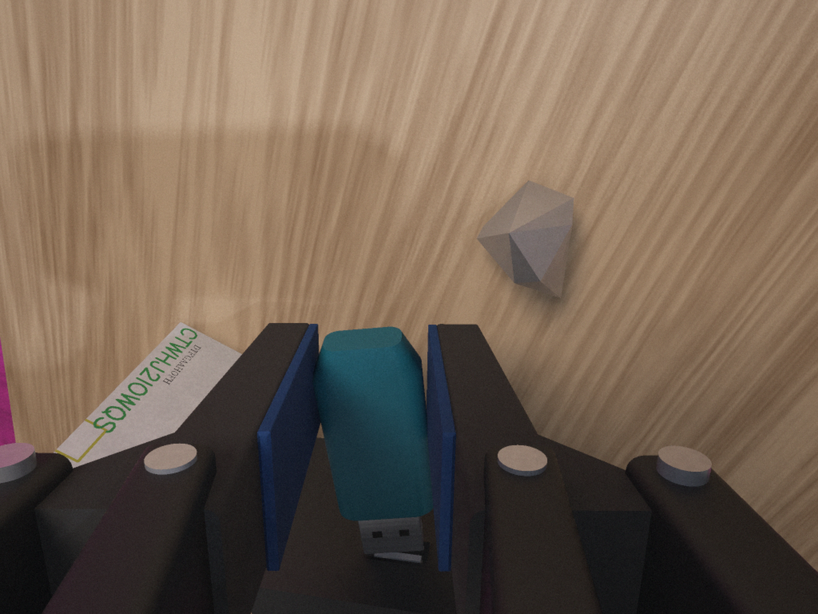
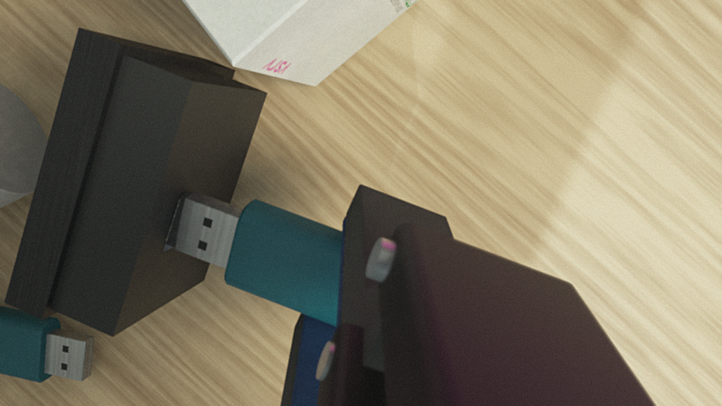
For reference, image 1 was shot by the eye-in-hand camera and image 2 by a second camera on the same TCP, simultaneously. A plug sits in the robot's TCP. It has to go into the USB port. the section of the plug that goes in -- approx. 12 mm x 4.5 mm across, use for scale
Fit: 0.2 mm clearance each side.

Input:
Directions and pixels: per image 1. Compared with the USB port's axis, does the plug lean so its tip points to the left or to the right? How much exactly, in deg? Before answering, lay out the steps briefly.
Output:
Tip at (394, 543)
30 mm back along its center line: (376, 430)
If it were straight, that would be at (379, 434)
The difference has a component of 2.3 px to the left
At about 5.66 px/mm, that's 2.3 / 5.66 = 0.4 mm
Its tail end leans asin(0.4 / 30) = 1° that way, so its tip points to the right
So: Right, 1°
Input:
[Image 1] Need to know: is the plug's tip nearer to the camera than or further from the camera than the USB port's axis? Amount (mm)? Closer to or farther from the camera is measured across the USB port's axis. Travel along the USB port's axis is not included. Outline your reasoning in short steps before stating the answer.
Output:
Image 1: tip at (394, 543), USB port at (398, 549)
Image 2: tip at (184, 220), USB port at (177, 221)
Let g be the gap along the axis, d the offset away from image 1's camera, and s the offset to the right in image 1
s ≈ -0.7 mm
In image 1 it looks 1.1 mm out along the axis: 0.6 g + 0.8 d = 1.1
In image 2 it looks 1.1 mm out along the axis: 0.93 g + 0.28 d + 0.22 s = 1.1
Solving: g = 1.2 mm, d = 0.5 mm
So: Further, 0.5 mm
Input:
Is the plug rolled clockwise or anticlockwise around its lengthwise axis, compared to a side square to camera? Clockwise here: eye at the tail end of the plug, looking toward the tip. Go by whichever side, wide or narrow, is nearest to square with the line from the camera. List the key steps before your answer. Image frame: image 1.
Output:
Across its tip, its midline runs from (364, 545) to (423, 541)
Square to the camera, that would run from (364, 549) to (423, 538)
So it's rolled about 8° clockwise
So: Clockwise
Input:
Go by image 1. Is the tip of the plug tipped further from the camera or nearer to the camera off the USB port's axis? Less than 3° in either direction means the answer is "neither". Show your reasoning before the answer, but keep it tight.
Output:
If it were straight, the plug would be seen about 37° from end-on
It's seen about 39° from end-on
Its tail end leans 39 - 37 = 2° further from the camera, so its tip points nearer to the camera
So: neither
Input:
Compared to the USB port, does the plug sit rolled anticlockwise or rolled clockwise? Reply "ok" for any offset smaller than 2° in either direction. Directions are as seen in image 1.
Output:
Anticlockwise
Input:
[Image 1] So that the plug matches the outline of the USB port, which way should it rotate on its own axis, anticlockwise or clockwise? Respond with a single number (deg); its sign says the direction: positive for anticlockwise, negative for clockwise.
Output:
-12
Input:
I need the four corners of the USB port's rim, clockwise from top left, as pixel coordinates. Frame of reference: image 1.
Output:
(372, 534), (430, 542), (426, 564), (365, 555)
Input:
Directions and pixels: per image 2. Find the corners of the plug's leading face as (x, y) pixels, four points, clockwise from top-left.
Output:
(184, 197), (194, 190), (184, 240), (173, 249)
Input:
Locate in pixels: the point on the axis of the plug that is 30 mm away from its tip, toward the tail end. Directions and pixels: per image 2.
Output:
(322, 272)
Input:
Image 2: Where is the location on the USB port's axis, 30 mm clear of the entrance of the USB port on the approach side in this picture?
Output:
(312, 279)
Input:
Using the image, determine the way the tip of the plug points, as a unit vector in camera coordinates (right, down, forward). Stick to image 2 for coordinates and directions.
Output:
[-0.94, -0.35, 0.08]
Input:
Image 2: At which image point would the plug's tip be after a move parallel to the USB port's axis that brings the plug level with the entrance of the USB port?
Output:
(179, 217)
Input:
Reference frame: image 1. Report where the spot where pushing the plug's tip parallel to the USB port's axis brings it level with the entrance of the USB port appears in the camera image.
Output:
(394, 547)
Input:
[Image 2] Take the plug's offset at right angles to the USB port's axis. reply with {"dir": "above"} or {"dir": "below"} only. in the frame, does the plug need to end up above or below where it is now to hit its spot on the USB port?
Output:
{"dir": "below"}
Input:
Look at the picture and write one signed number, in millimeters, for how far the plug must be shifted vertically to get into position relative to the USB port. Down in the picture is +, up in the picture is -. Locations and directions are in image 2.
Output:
+0.9 mm
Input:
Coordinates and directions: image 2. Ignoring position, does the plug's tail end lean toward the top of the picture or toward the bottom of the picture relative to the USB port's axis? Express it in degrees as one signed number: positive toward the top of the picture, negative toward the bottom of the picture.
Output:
2
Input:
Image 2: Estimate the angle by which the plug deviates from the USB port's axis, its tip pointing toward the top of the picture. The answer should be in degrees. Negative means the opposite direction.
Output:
-2
